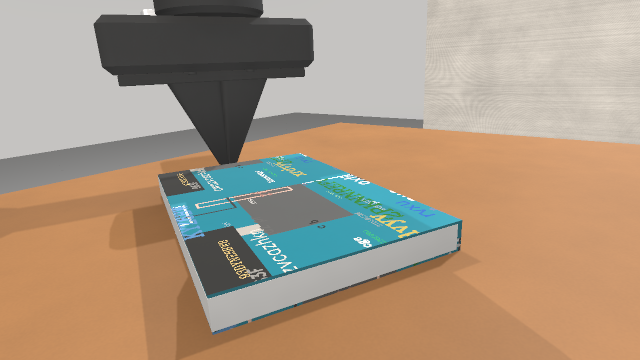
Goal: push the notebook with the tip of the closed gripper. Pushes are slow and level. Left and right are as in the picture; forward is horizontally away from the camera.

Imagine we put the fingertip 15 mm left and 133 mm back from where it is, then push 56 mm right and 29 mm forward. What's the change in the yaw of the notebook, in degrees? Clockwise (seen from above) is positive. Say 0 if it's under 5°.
-19
